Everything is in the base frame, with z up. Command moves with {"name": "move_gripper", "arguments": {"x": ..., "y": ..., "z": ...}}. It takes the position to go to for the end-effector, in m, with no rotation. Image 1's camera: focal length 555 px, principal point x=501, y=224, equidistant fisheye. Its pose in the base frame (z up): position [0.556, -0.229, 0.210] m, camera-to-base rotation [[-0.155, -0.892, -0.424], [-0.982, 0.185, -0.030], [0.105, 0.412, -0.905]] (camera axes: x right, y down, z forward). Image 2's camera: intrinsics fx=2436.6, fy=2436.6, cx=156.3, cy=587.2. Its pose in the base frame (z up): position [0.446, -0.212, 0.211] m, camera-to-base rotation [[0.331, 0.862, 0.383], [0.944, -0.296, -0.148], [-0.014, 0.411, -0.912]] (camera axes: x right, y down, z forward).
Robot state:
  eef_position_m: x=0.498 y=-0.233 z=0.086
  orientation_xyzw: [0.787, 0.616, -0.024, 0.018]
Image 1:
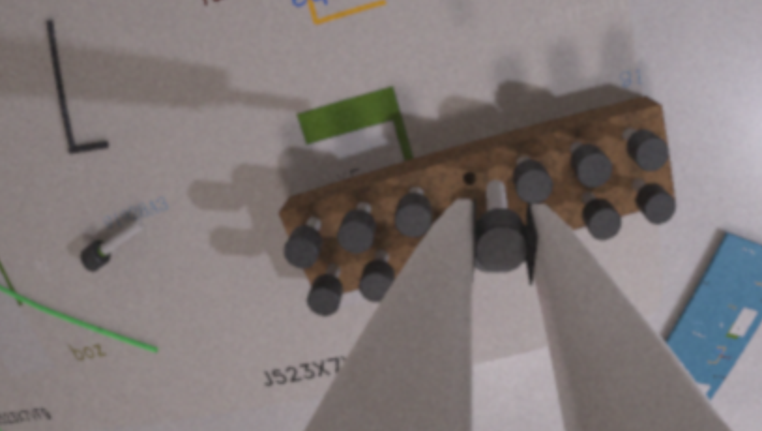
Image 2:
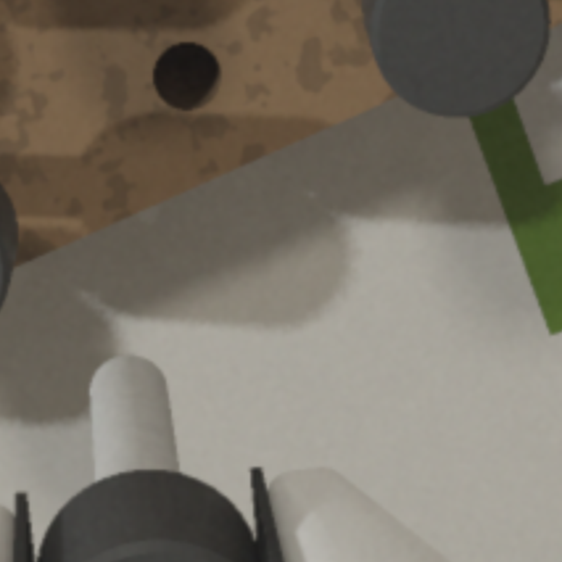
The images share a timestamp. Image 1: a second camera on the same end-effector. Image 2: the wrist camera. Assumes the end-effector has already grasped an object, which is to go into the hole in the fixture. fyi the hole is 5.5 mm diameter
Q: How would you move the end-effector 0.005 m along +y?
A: {"name": "move_gripper", "arguments": {"x": 0.498, "y": -0.228, "z": 0.086}}
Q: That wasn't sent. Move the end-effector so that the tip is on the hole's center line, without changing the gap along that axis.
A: {"name": "move_gripper", "arguments": {"x": 0.488, "y": -0.225, "z": 0.086}}
